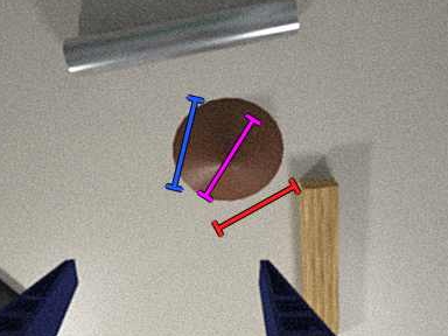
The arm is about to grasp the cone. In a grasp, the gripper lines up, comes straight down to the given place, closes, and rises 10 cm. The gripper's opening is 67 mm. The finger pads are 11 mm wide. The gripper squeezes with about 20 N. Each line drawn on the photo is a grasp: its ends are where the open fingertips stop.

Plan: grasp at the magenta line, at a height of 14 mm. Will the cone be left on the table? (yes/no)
yes
